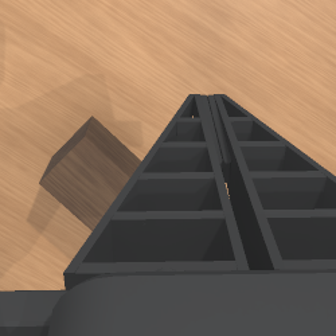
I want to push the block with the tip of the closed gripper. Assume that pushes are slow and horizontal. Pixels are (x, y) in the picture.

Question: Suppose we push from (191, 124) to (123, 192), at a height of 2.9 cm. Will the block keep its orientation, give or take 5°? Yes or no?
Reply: No
